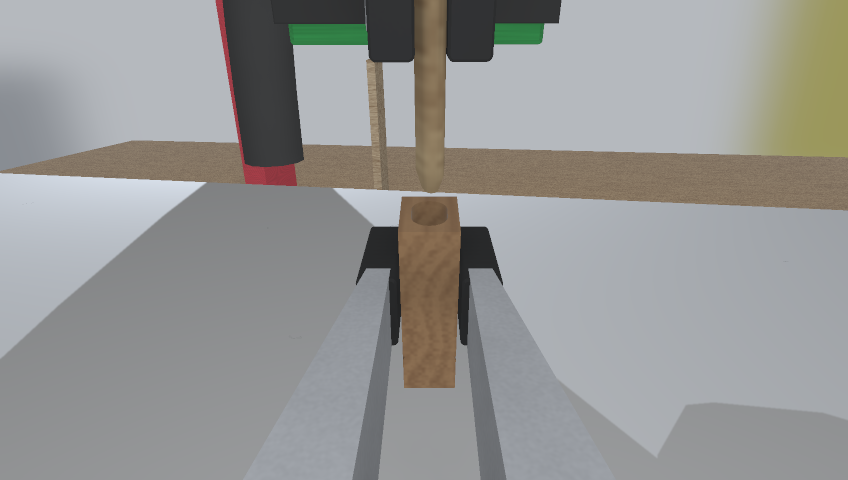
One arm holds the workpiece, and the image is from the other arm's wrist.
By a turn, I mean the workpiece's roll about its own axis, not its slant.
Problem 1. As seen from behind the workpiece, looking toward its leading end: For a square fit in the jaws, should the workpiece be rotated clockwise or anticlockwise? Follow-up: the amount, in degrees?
Clockwise, 19.3°
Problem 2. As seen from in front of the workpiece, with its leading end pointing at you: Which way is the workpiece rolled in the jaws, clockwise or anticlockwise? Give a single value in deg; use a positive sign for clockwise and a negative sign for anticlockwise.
+19.3
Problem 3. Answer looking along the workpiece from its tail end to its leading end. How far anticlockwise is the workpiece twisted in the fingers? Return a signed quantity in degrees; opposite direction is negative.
+19.3
